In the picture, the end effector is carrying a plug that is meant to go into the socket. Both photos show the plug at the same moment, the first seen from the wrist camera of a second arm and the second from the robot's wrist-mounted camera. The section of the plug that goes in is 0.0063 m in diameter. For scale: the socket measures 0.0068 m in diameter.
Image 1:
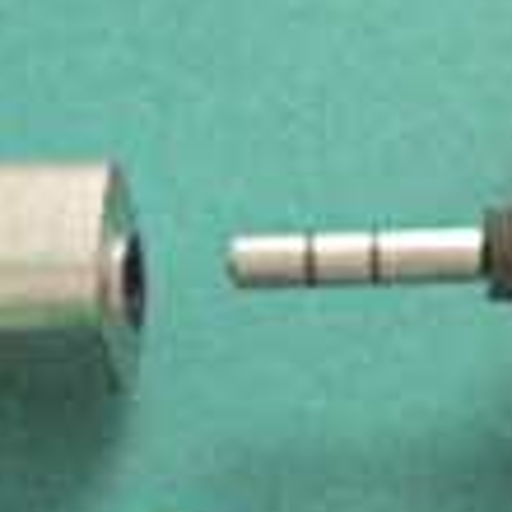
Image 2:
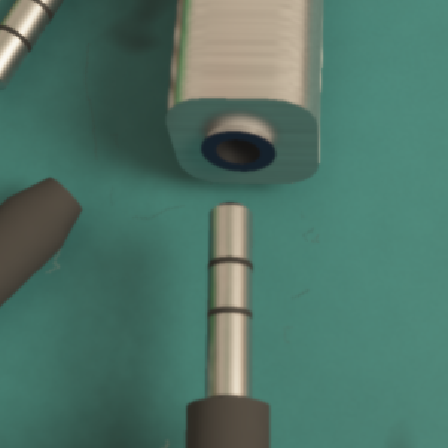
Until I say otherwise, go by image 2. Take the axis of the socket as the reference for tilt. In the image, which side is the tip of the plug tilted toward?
Left
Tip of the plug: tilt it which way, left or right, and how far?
3° to the right
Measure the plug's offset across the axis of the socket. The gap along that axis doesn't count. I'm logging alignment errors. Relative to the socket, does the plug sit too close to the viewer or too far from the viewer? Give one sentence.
It sits too close to the viewer.
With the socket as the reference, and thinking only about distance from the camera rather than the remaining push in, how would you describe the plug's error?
Closer to the camera than the target
